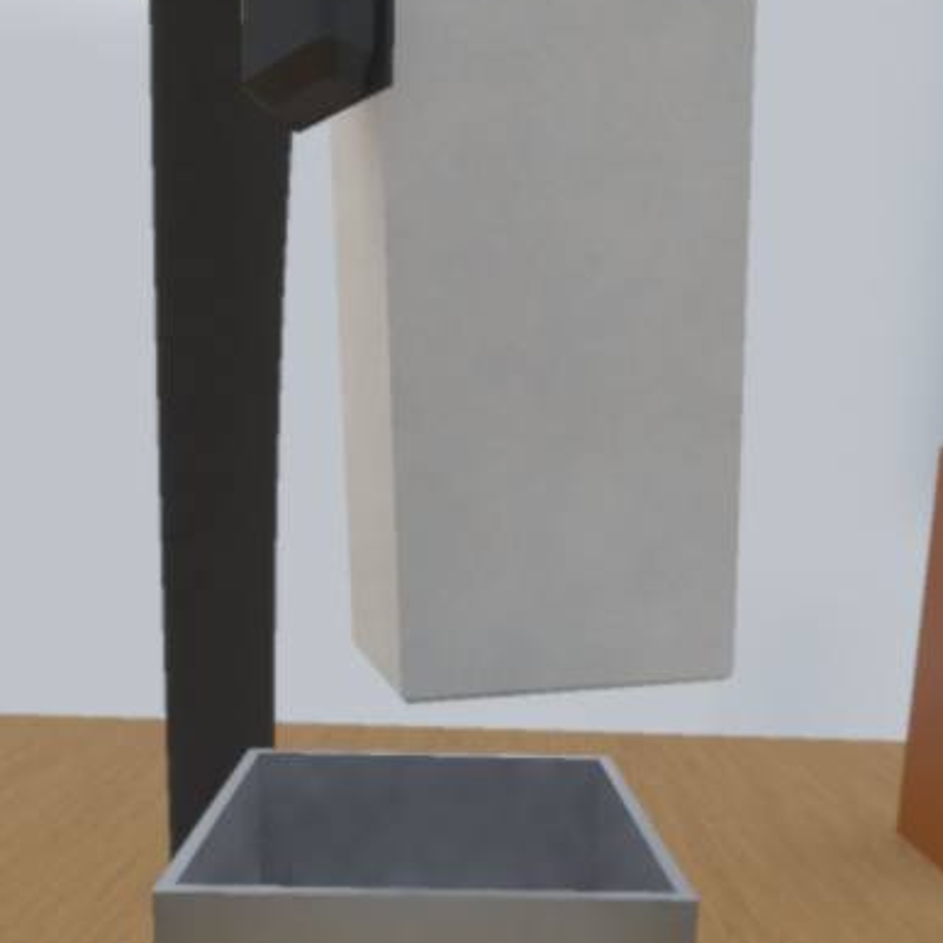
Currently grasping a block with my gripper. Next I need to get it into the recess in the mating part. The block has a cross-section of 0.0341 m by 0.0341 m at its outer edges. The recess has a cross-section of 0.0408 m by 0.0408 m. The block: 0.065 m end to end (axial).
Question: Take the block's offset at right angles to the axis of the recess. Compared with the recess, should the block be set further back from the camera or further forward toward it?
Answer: Further forward
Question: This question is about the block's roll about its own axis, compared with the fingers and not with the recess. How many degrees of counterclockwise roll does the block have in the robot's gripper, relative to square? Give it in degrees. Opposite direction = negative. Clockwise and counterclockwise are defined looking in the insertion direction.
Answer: -29
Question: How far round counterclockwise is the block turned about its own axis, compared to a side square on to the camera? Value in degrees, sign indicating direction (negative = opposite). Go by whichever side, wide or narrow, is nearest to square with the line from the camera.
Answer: 17
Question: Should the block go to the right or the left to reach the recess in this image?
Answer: The left
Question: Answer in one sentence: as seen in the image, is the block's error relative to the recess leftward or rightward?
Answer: Its error is rightward.
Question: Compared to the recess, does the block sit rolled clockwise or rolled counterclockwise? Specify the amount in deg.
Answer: 12° counterclockwise
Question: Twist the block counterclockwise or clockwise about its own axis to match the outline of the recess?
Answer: clockwise
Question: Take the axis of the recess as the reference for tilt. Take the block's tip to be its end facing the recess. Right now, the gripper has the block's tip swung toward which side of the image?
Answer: Right
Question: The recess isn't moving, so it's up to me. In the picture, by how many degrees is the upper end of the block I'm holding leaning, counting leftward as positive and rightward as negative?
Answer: 3°
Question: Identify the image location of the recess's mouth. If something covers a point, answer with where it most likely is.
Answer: (428, 809)
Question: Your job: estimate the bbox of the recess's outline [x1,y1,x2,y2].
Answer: [174, 752, 677, 892]
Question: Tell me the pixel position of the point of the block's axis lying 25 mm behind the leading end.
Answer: (520, 436)
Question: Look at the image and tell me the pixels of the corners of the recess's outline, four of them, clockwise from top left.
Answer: (259, 752), (598, 759), (677, 892), (174, 884)
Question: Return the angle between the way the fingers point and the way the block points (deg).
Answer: 5
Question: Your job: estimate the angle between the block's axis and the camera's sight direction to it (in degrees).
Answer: 79
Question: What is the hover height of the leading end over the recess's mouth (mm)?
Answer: 12
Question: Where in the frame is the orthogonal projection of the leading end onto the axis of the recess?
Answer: (430, 688)
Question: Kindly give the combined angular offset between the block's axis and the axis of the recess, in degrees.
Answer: 3
